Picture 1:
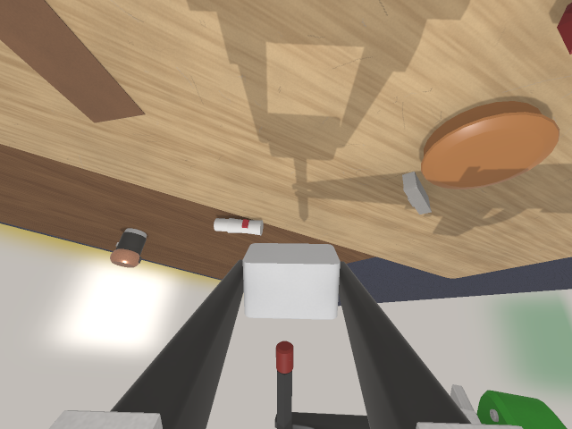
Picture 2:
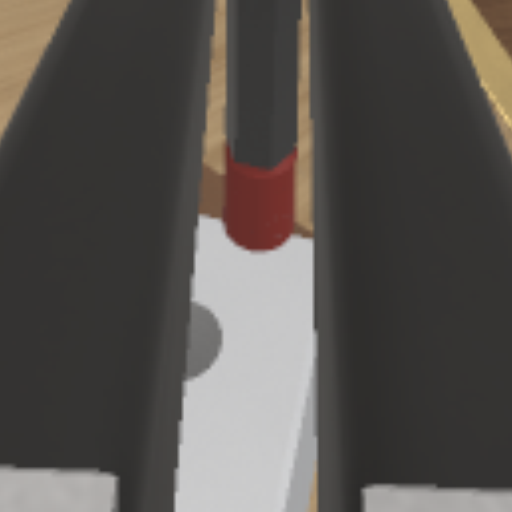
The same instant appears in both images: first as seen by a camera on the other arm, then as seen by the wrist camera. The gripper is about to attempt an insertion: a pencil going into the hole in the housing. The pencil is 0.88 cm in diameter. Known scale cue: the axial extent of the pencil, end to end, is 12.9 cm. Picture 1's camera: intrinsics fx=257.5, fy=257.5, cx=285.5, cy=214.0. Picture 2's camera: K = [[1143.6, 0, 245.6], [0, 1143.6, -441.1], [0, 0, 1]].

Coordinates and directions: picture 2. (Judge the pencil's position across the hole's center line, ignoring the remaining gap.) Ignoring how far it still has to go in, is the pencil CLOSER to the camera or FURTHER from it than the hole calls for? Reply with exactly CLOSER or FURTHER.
CLOSER
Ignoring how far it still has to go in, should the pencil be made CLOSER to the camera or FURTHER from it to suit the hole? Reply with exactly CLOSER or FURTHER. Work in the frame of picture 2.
FURTHER
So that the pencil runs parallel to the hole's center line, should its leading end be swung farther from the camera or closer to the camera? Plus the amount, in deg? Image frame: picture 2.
0 degrees
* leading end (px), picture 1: (284, 345)
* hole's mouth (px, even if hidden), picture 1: (288, 299)
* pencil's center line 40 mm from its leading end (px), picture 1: (284, 411)
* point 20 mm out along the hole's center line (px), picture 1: (288, 333)
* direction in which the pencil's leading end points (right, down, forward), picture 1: [0.00, -0.98, -0.21]
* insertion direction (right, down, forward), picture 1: [0.00, -0.98, -0.21]
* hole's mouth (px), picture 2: (178, 338)
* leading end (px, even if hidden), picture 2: (258, 227)
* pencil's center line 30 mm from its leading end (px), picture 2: (262, 21)
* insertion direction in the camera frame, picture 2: [-0.01, 0.96, 0.28]
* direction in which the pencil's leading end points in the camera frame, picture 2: [-0.01, 0.96, 0.28]
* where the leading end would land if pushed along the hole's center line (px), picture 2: (256, 346)
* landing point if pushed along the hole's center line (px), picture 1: (285, 310)
